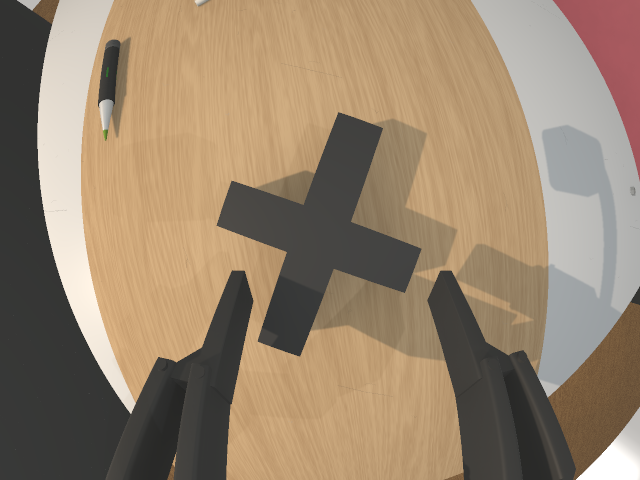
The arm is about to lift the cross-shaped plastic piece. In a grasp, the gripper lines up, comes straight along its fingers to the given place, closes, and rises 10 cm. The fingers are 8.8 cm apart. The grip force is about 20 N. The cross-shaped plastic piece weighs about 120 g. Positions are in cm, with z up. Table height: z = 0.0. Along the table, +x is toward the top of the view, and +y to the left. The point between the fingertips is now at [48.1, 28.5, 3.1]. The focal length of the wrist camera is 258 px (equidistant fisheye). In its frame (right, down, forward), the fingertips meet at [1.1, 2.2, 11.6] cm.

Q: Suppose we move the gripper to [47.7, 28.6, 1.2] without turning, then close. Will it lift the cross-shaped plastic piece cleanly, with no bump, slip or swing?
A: Yes.

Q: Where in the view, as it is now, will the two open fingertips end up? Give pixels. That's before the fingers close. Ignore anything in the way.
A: [256, 286] and [417, 286]
